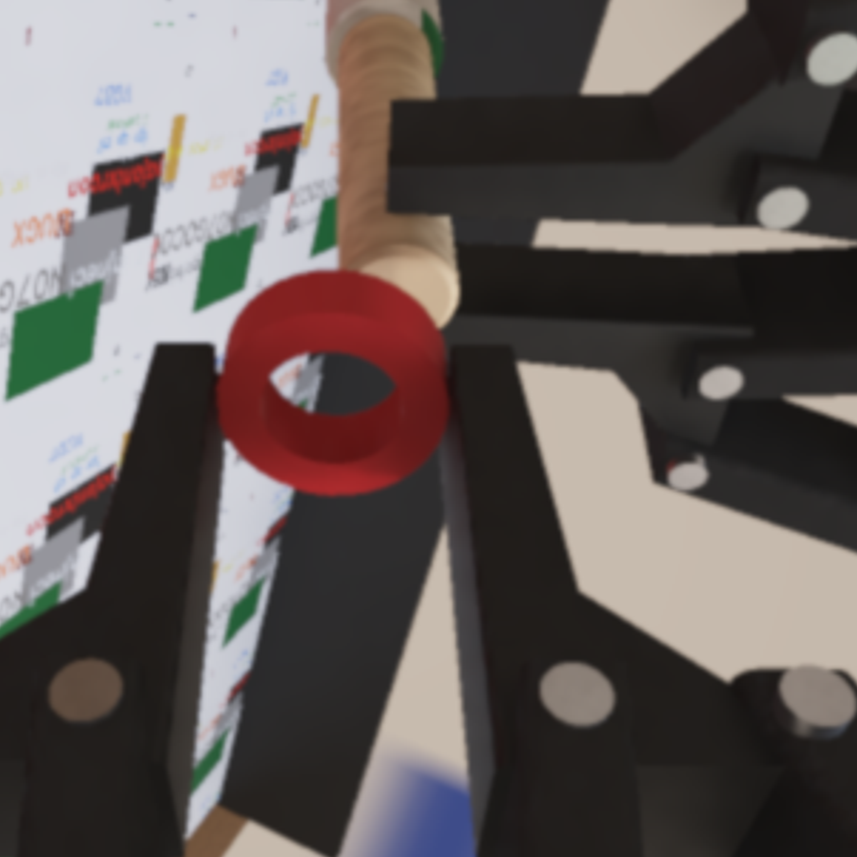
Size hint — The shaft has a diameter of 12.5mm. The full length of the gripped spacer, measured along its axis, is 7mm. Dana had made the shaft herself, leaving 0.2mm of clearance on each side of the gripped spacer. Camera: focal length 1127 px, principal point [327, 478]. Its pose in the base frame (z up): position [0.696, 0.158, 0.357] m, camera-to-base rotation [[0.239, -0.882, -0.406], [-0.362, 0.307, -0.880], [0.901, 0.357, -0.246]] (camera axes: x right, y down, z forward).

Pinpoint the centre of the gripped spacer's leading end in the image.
[335, 362]
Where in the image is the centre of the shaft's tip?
[397, 300]
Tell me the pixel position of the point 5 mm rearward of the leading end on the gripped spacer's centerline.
[332, 395]
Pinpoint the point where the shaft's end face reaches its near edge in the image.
[397, 256]
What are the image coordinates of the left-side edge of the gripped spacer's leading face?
[226, 363]
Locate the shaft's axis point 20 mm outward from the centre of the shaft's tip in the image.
[405, 436]
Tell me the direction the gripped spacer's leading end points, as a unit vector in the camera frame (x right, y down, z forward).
[0.05, -0.67, 0.74]
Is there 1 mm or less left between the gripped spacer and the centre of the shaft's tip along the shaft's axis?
no
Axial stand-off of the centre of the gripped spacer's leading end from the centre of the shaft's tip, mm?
11.8 mm
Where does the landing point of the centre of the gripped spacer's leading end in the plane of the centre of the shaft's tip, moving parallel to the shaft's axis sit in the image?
[335, 286]
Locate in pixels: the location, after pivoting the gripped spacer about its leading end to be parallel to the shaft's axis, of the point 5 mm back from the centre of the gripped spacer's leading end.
[335, 398]
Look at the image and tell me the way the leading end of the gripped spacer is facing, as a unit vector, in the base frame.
[0.31, -0.87, -0.38]
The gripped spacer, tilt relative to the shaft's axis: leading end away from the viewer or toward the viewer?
away
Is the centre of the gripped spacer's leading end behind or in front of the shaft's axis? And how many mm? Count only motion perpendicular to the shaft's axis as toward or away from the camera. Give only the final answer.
2.0 mm in front
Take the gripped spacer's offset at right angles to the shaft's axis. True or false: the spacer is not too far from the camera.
True
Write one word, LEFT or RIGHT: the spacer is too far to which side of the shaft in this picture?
LEFT
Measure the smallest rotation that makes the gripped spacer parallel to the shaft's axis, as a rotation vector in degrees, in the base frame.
[3, 0, 4]
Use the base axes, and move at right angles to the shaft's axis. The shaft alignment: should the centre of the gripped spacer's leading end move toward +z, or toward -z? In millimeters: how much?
5.9 mm +z
